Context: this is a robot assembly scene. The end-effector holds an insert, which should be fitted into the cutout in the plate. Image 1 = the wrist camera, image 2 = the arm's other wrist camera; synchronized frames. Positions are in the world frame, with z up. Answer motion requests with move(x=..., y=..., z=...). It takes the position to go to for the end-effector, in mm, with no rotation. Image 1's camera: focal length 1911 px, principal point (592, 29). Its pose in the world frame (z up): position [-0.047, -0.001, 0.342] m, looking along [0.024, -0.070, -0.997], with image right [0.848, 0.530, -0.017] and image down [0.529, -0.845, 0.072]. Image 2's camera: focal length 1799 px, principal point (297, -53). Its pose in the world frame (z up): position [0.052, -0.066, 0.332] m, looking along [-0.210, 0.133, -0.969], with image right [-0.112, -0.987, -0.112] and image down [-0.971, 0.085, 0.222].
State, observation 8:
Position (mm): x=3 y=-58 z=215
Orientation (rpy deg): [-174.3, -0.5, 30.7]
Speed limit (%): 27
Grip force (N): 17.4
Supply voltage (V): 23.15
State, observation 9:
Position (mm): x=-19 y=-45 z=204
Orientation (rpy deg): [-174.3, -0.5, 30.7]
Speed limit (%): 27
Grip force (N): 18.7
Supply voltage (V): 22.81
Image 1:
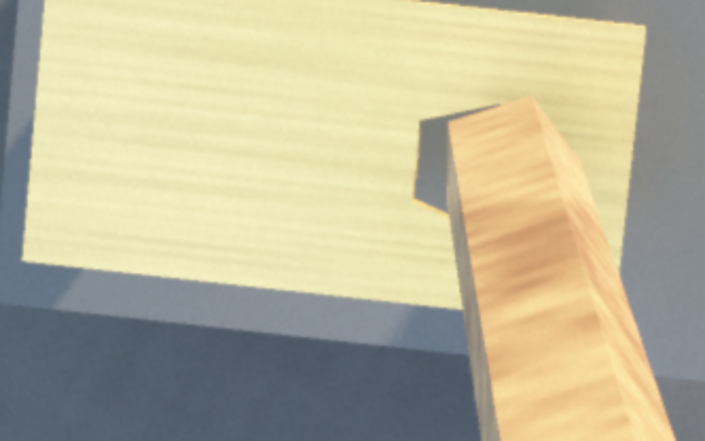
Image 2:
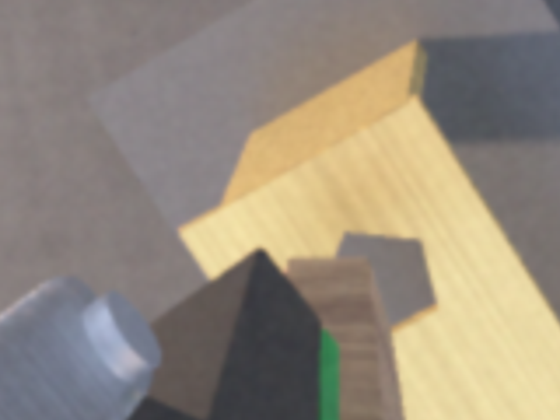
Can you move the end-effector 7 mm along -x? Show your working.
Now at x=-19 y=-45 z=204
Move by x=-7 y=0 z=0
x: -19 - 7 = -26
y: -45 + 0 = -45
z: 204 + 0 = 204
Answer: move(x=-26, y=-45, z=204)

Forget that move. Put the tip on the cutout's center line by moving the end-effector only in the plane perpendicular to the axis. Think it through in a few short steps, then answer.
Now at x=-19 y=-45 z=204
Move by x=-3 y=-5 z=0
x: -19 - 3 = -22
y: -45 - 5 = -50
z: 204 + 0 = 204
Answer: move(x=-22, y=-50, z=204)

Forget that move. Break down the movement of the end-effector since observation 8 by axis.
x=-22 y=13 z=-11

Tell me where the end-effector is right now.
x=-19 y=-45 z=204
